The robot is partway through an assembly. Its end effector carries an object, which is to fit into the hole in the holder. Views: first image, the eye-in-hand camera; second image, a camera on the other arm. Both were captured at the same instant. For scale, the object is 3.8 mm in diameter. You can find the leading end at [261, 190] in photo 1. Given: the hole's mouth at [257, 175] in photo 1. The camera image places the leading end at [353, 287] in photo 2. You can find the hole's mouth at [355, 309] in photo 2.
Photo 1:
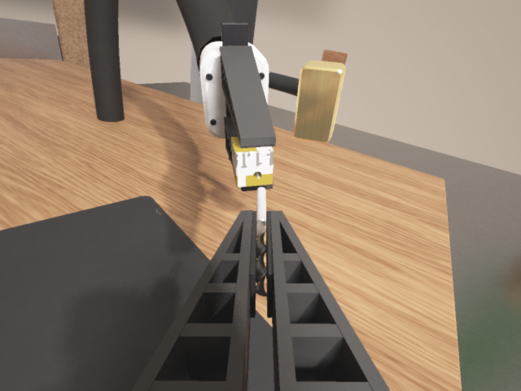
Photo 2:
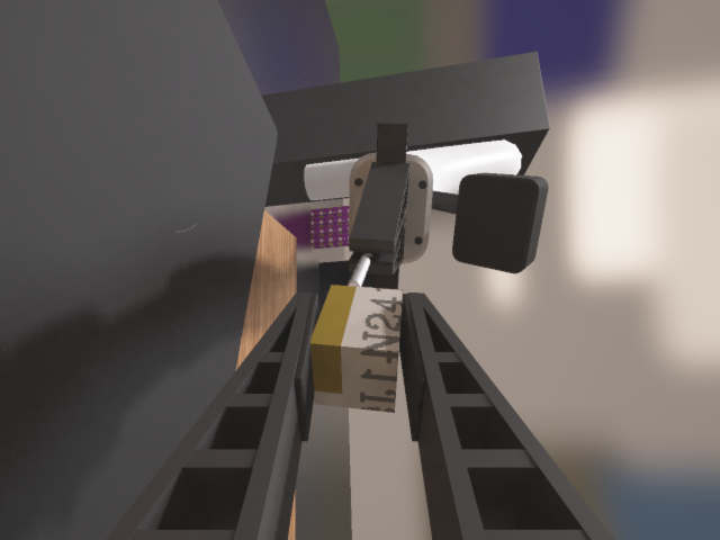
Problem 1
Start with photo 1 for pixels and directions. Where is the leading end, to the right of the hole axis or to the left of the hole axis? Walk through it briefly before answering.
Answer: Leading end at [261, 190], hole at [257, 175]
Gap along the axis ≈ 10.9 mm
Pushed straight in, it lands at [257, 179]
Its miss has a component of 1.8 px left
Scale that way ≈ 2.13 px/mm
Offset = 1.8 / 2.13 = 0.8 mm
Answer: Left

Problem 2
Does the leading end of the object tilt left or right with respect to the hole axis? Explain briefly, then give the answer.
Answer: Leading end at [261, 190]
50 mm back along its center line: [260, 277]
If it were straight, that would be at [294, 277]
The difference has a component of 30.8 px left
At about 3.62 px/mm, that's 30.8 / 3.62 = 8.5 mm
Its tail end leans asin(8.5 / 50) = 10° that way, so its leading end points right
Answer: Right

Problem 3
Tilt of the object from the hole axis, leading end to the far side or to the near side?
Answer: Far side

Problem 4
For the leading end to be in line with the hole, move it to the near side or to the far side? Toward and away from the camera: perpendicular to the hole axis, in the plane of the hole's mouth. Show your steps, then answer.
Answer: Photo 1: leading end at [261, 190], hole at [257, 175]
Photo 2: leading end at [353, 287], hole at [355, 309]
Let g be the gap along the axis, d the offset away from photo 1's camera, and s the offset to the right in photo 1
s ≈ -0.8 mm
In photo 1 it looks 6.8 mm out along the axis: 0.46 g + 0.89 d + 0.01 s = 6.8
In photo 2 it looks 6.0 mm out along the axis: 0.59 g + 0.1 d + 0.8 s = 6.0
Solving: g = 10.9 mm, d = 2.0 mm
Answer: Near side
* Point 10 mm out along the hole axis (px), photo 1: [261, 185]
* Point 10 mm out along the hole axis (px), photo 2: [360, 289]
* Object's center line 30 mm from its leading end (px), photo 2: [366, 257]
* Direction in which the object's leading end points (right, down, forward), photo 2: [-0.14, 0.32, -0.94]
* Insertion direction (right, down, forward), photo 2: [-0.13, 0.49, -0.86]
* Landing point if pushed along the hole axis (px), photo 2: [347, 309]
